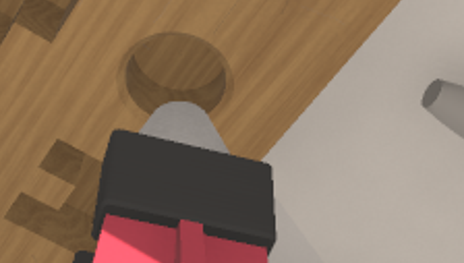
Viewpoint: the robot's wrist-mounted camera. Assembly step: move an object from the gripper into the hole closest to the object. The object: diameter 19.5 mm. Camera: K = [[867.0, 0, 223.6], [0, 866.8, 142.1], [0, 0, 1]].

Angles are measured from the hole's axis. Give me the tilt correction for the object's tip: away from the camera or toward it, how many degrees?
Away from the camera, 6°
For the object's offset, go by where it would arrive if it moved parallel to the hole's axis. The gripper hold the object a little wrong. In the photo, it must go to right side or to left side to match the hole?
Left side
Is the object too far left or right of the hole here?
right
